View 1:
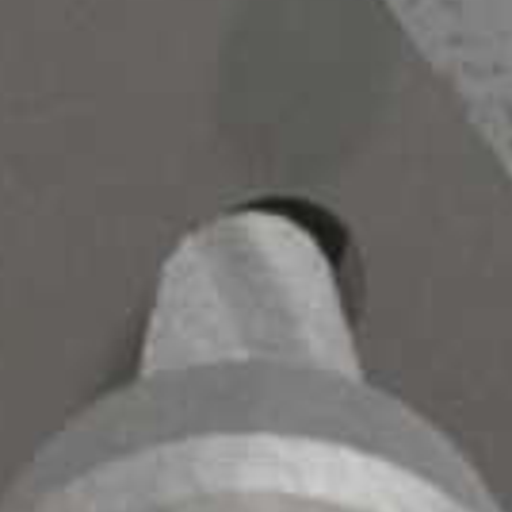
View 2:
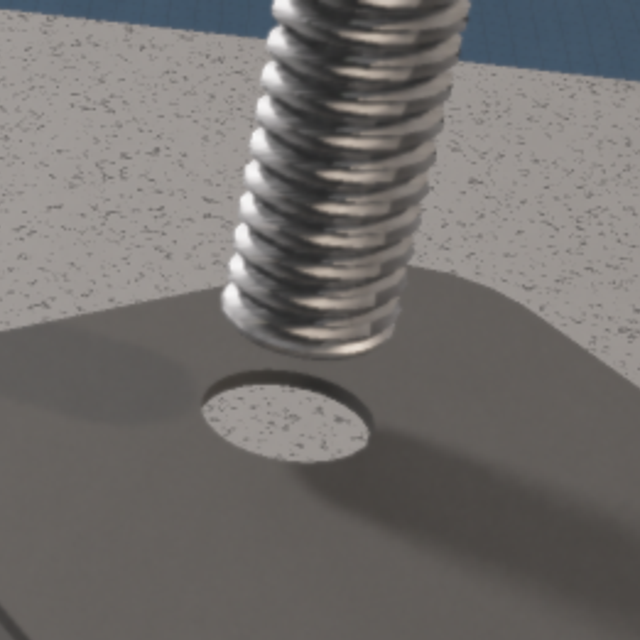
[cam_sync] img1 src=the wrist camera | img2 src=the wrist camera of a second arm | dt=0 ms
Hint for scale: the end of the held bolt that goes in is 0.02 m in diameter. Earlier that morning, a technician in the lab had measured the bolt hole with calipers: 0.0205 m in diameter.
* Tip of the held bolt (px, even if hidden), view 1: (248,298)
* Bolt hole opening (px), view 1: (280,281)
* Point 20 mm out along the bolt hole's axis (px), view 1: (283,310)
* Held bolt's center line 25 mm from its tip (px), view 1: (248,341)
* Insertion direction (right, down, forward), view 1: [0.00, -0.17, 0.98]
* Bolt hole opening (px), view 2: (287,414)
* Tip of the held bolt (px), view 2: (306,319)
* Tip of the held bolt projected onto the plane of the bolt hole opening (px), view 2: (283,431)
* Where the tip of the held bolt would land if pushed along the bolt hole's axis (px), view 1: (248,278)

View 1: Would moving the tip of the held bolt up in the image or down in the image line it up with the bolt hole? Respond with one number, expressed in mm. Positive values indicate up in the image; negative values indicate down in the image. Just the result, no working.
0

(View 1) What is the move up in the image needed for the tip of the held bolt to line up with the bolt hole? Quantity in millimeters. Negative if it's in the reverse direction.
0

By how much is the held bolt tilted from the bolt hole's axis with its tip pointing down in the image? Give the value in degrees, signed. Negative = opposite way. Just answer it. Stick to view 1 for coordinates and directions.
0
